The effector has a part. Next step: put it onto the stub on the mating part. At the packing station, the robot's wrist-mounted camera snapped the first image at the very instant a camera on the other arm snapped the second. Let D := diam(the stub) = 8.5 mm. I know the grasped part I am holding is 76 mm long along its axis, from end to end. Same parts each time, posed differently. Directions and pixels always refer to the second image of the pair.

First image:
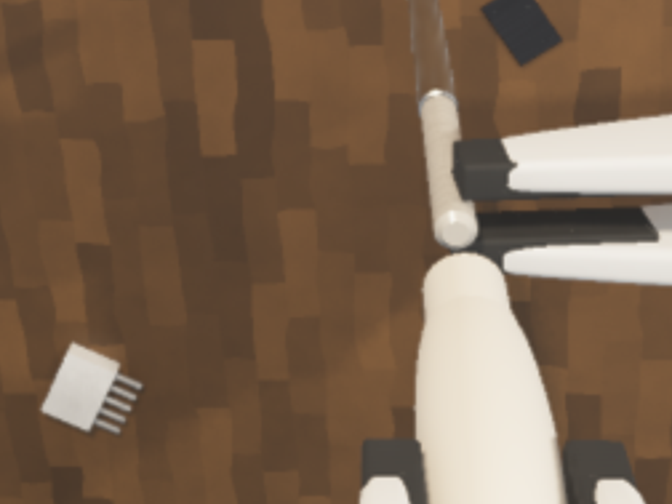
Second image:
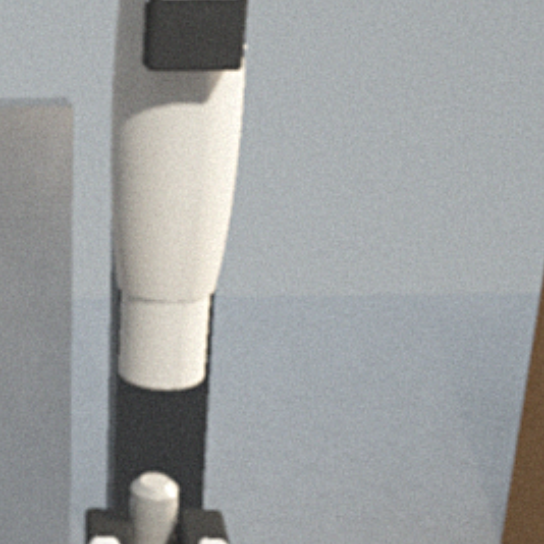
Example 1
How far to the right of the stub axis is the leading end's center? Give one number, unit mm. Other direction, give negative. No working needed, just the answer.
0
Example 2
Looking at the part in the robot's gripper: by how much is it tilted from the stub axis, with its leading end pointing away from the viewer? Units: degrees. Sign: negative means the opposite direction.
0
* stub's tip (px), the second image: (154, 480)
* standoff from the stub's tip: 21 mm

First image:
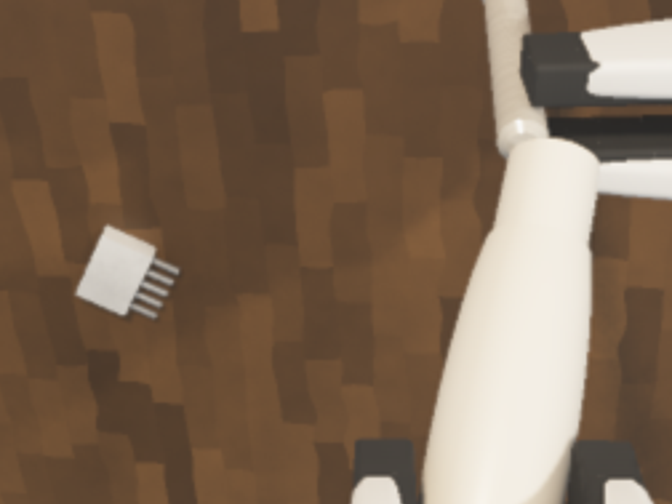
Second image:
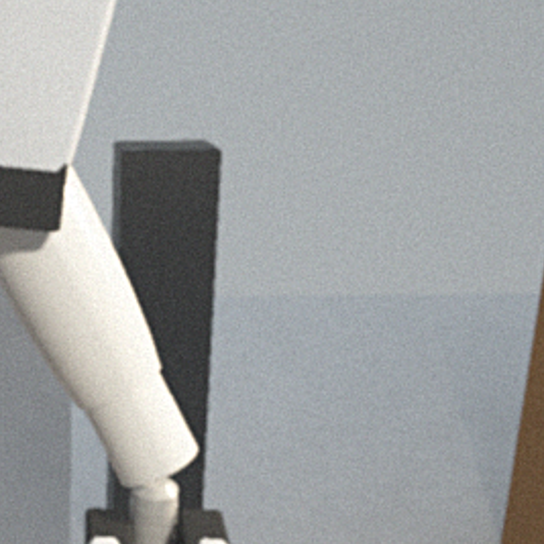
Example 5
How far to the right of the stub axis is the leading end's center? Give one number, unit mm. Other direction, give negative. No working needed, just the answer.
1
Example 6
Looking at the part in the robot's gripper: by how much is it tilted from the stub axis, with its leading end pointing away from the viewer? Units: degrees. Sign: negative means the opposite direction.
-9
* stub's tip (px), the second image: (154, 480)
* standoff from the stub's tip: 5 mm

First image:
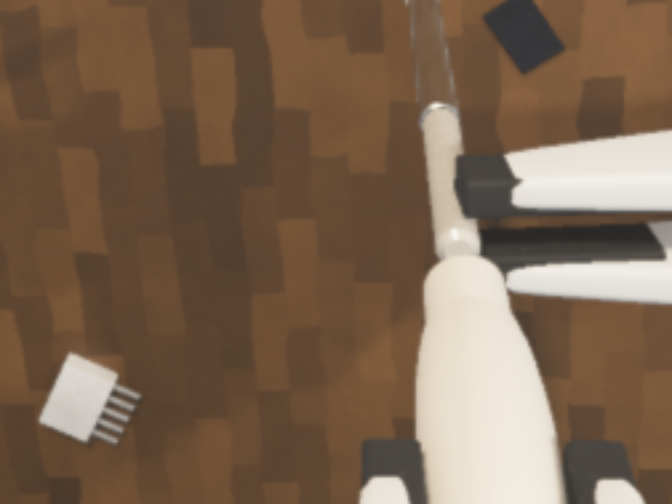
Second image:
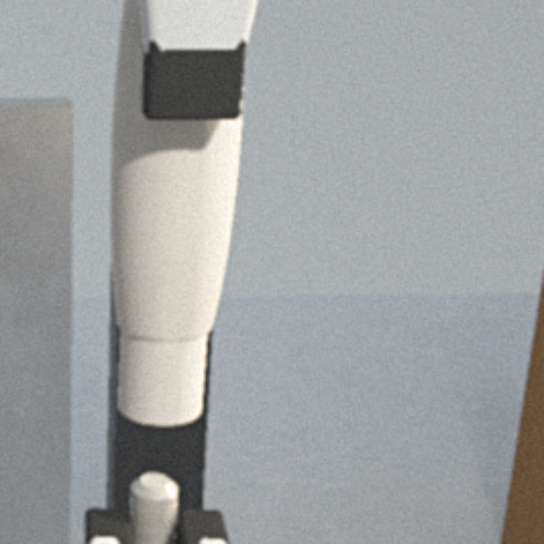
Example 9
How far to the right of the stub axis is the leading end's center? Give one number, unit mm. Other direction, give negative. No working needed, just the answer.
0
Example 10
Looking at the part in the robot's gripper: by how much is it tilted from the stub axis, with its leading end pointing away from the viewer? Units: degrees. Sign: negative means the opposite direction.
0
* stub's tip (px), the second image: (154, 480)
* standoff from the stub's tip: 15 mm

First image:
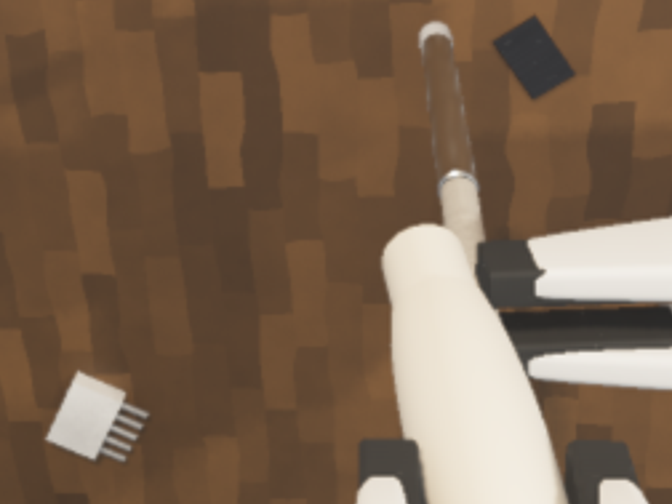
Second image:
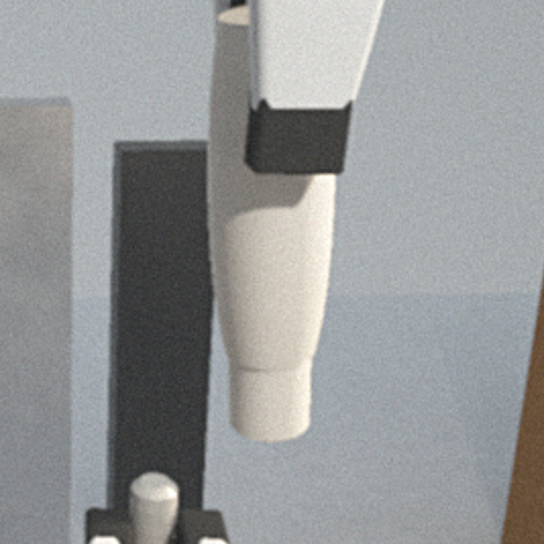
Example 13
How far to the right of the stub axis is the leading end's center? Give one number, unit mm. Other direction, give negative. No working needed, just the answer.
20
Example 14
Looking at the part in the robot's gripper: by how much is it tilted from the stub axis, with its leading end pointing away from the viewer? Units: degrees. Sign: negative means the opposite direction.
9
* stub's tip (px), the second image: (154, 480)
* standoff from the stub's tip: 7 mm

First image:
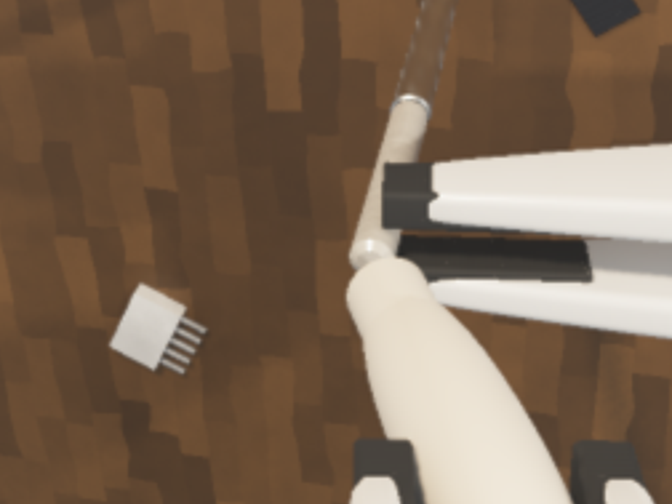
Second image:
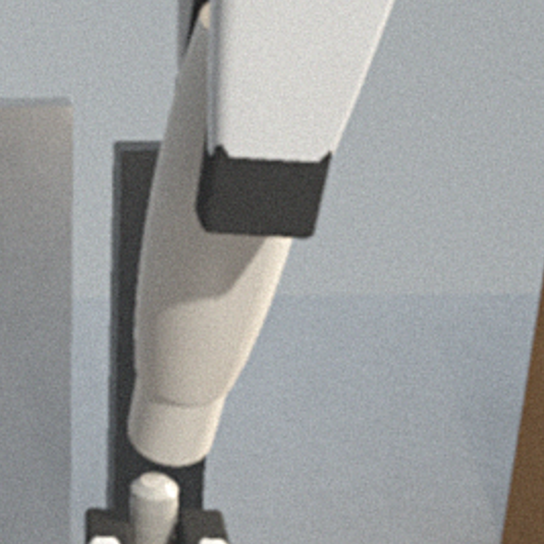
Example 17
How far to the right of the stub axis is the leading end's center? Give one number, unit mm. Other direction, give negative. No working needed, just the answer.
2
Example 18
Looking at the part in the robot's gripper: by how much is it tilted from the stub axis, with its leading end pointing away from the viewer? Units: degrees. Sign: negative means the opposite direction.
21
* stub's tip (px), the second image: (154, 480)
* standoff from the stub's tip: 12 mm

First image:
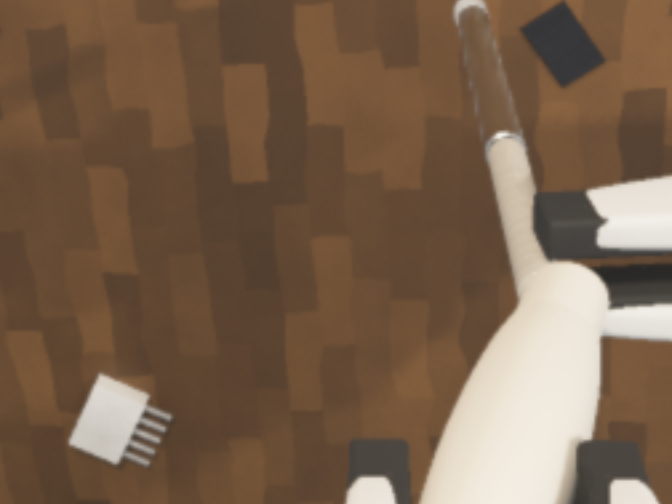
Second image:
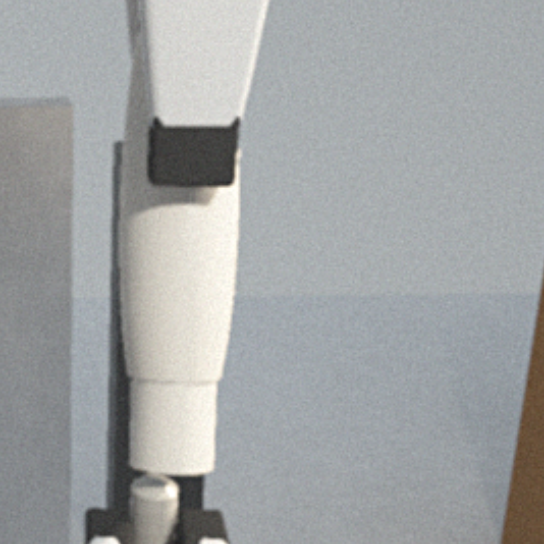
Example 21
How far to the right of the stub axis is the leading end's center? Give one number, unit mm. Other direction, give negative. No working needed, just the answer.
3
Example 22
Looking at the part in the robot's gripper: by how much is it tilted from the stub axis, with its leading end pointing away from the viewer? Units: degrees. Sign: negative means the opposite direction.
-17
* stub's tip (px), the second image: (154, 480)
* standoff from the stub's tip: 5 mm
